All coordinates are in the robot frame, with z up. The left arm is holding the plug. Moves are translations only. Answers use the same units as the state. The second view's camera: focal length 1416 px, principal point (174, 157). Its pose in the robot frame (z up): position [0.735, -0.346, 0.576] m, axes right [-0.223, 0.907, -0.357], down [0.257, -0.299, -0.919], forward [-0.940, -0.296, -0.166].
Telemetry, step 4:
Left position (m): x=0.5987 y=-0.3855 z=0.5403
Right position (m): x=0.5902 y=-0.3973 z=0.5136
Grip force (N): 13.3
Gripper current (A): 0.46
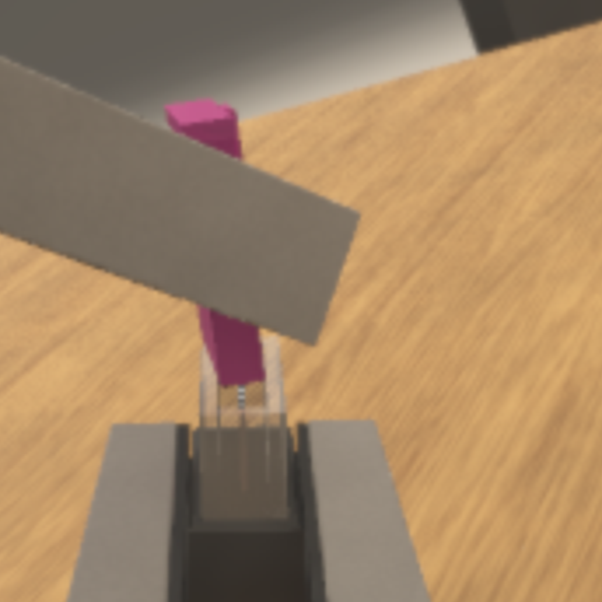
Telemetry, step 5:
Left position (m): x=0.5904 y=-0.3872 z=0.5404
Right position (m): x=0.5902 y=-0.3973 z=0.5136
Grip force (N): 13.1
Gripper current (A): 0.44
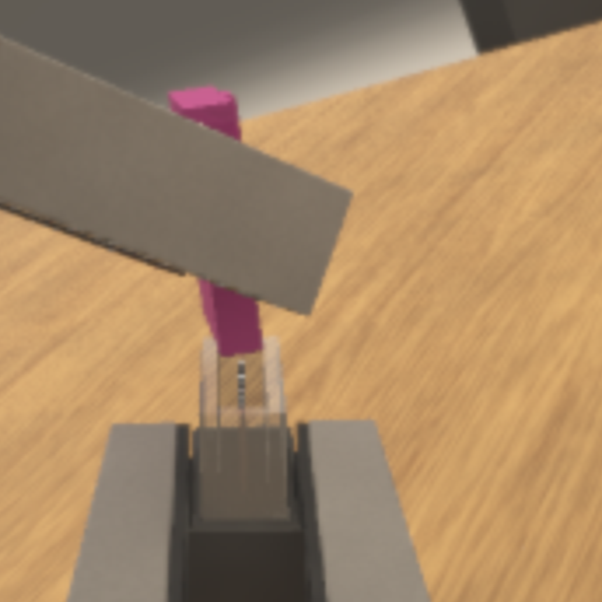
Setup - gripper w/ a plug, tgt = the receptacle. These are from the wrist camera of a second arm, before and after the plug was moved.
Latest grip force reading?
13.1 N
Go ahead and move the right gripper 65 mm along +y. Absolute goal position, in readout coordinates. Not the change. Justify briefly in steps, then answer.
Now at x=0.5902 y=-0.3973 z=0.5136
Move by x=0.0000 y=0.0650 z=0.0000
x: 0.5902 + 0.0000 = 0.5902
y: -0.3973 + 0.0650 = -0.3323
z: 0.5136 + 0.0000 = 0.5136
=> x=0.5902 y=-0.3323 z=0.5136
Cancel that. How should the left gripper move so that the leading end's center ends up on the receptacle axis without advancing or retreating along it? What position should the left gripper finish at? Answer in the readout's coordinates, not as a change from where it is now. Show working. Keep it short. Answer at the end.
Now at x=0.5904 y=-0.3872 z=0.5404
Move by x=0.0013 y=0.0011 z=-0.0003
x: 0.5904 + 0.0013 = 0.5917
y: -0.3872 + 0.0011 = -0.3861
z: 0.5404 - 0.0003 = 0.5401
=> x=0.5917 y=-0.3861 z=0.5401
